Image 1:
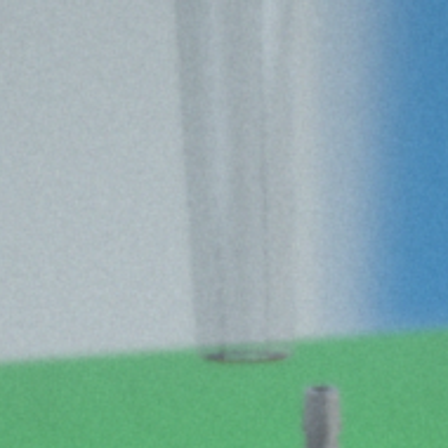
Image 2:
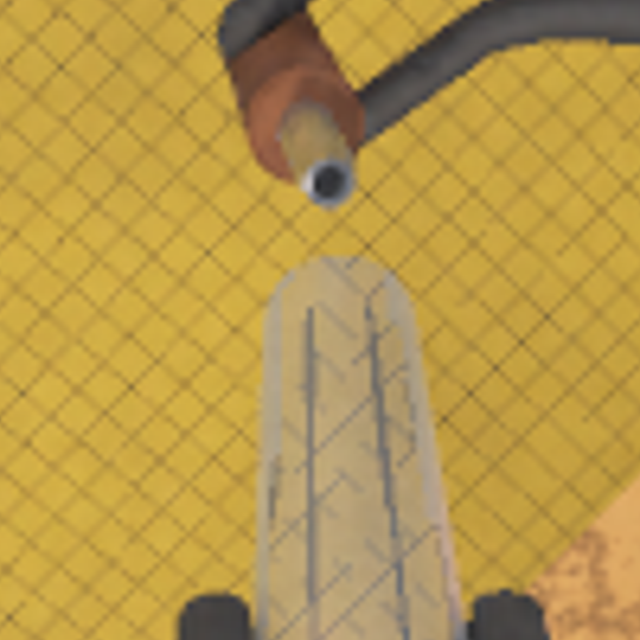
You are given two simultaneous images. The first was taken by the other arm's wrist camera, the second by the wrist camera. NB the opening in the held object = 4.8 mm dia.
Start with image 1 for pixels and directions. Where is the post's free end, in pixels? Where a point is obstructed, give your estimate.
(321, 389)
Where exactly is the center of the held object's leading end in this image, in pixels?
(246, 356)
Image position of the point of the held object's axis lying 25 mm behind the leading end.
(235, 79)
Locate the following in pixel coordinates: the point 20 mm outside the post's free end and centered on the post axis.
(322, 164)
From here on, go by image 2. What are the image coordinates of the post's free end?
(329, 182)
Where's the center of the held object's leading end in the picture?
(339, 325)
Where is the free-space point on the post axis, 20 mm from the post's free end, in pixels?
(363, 262)
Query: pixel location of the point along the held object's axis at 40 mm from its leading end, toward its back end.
(358, 616)
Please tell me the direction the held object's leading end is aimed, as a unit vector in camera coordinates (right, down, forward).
[-0.04, -0.39, 0.92]
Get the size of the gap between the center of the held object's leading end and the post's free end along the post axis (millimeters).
2.1 mm
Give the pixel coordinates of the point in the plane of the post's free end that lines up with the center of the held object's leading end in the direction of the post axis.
(336, 316)
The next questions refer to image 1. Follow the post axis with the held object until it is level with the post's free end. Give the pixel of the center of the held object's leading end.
(247, 376)
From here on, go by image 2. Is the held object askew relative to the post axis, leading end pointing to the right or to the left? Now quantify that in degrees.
right, 6°
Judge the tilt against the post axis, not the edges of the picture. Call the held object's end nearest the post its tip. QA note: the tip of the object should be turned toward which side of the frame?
Left
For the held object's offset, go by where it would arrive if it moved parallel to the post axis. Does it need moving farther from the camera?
No.
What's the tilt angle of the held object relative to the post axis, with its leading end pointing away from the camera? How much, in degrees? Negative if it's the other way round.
-2
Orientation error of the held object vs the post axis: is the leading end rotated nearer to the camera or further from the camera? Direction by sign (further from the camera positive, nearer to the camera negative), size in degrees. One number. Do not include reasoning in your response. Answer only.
-2
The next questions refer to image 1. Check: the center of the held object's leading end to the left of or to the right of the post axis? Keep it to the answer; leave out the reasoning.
left
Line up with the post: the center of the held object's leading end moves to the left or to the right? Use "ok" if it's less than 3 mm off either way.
right
